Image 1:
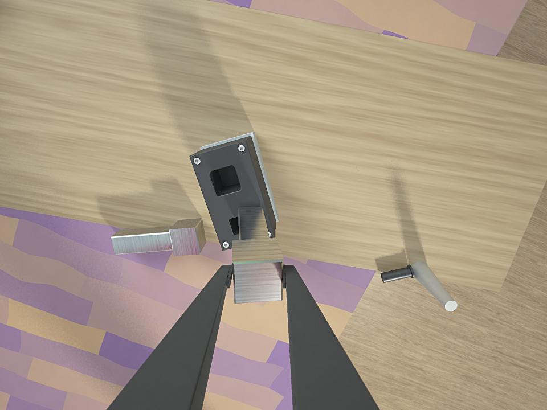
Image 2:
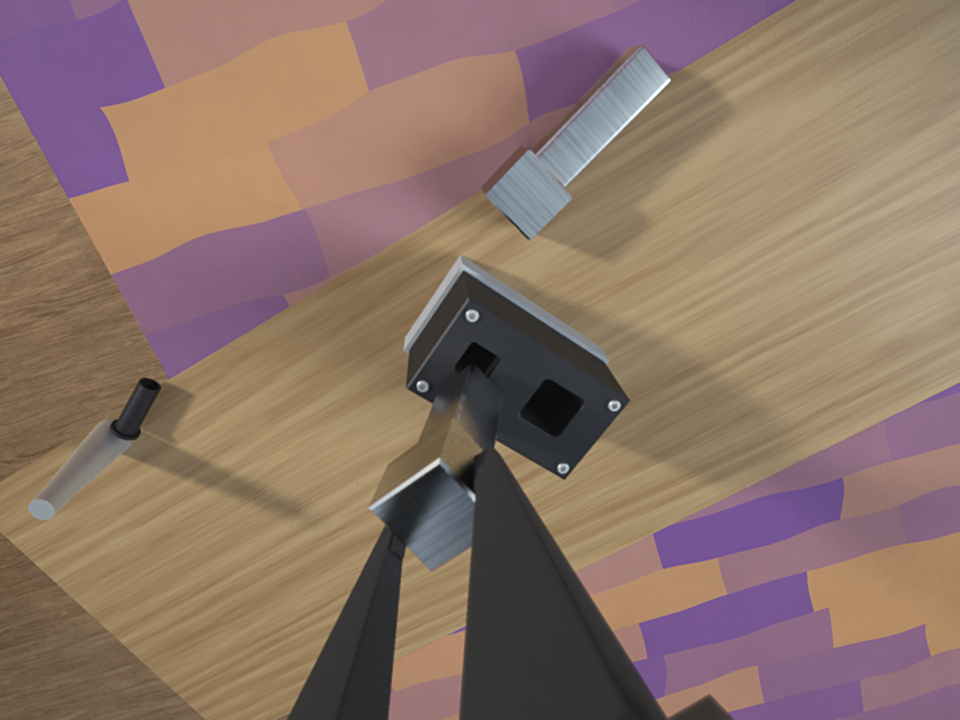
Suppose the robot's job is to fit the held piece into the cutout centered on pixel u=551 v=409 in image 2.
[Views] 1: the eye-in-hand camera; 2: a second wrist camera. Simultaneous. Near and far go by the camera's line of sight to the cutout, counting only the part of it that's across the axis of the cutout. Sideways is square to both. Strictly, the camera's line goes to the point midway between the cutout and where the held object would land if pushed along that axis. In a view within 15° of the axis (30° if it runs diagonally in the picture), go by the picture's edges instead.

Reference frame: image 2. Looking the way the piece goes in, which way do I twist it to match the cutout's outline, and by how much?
Counterclockwise, 16°
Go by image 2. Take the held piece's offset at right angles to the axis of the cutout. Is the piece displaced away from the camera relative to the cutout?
No
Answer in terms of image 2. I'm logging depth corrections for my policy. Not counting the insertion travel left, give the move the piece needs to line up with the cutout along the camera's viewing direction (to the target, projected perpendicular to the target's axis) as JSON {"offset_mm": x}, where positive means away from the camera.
{"offset_mm": 19.4}
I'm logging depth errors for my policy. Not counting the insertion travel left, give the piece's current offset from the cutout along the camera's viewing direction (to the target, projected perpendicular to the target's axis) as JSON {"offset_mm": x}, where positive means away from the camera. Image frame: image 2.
{"offset_mm": -19.4}
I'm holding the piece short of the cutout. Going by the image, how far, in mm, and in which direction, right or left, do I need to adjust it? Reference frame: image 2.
32.8 mm, right
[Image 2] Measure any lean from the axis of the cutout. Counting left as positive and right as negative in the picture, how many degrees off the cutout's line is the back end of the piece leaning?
10°
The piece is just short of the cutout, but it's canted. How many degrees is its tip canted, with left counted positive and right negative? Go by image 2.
-10°
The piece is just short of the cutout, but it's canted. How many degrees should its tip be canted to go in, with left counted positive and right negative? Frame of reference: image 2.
+10°
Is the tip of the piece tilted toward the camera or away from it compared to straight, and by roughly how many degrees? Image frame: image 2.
Away from the camera, 3°
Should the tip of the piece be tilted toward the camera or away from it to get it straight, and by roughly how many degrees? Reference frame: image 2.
Toward the camera, 3°
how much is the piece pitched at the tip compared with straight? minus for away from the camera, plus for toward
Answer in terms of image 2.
-3°
